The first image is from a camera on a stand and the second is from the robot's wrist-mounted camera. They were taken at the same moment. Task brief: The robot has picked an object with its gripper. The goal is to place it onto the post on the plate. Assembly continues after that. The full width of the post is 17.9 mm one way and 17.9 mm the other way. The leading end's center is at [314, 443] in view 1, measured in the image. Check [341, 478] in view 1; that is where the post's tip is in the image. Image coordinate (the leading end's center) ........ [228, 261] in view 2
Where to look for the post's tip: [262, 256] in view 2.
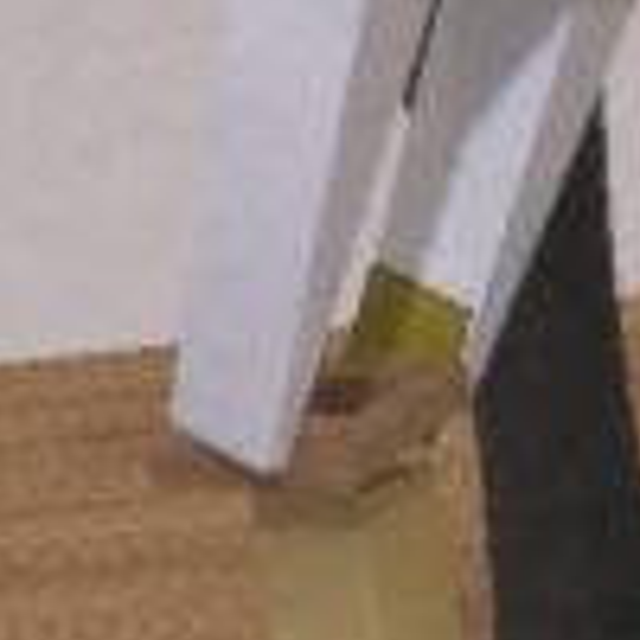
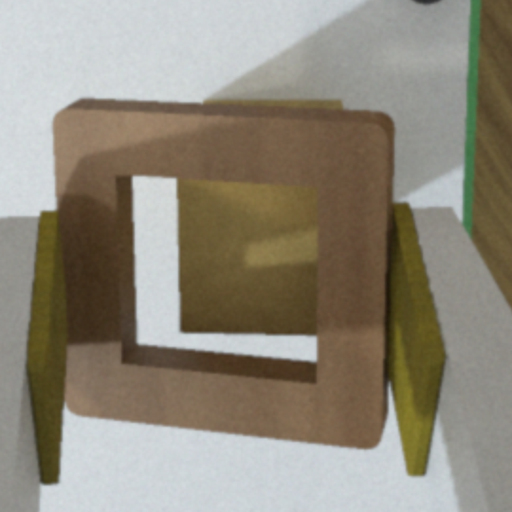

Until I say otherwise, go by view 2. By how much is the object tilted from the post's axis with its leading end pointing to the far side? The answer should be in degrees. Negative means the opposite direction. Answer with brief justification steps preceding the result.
Leading end at [228, 261]
10 mm back along its center line: [203, 296]
If it were straight, that would be at [222, 297]
The difference has a component of 2.6 px to the far side
At about 9.9 px/mm, that's 2.6 / 9.9 = 0.3 mm
Its rear end leans asin(0.3 / 10) = 2° that way, so its leading end points to the near side
So: -2

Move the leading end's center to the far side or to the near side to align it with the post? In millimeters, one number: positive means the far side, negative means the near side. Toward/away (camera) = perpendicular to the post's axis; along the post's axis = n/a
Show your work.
View 2: leading end at [228, 261], post at [262, 256]
View 1: leading end at [314, 443], post at [341, 478]
Let g be the gap along the axis, d the offset away from view 2's camera, and s the offset to the right in view 2
s ≈ -3.3 mm
In view 2 it looks 0.9 mm out along the axis: 0.34 g + 0.94 d + 0.03 s = 0.9
In view 1 it looks 4.9 mm out along the axis: 0.98 g - 0.12 d + 0.13 s = 4.9
Solving: g = 5.3 mm, d = -0.9 mm
So: 0.9

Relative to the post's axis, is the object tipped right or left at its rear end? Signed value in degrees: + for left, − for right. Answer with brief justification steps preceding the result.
Leading end at [228, 261]
10 mm back along its center line: [203, 296]
If it were straight, that would be at [222, 297]
The difference has a component of 18.7 px left
At about 10.61 px/mm, that's 18.7 / 10.61 = 1.8 mm
Its rear end leans asin(1.8 / 10) = 10° that way, so its leading end points right
So: 10
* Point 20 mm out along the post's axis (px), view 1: [319, 329]
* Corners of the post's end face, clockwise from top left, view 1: [248, 491], [322, 463], [434, 465], [361, 494]
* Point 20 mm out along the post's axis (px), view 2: [253, 330]
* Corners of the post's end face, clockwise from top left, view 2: [176, 173], [349, 175], [346, 337], [179, 333]
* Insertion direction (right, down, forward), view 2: [0.11, -0.25, 0.96]
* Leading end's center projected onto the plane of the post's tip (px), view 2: [232, 244]
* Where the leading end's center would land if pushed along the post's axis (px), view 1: [320, 483]
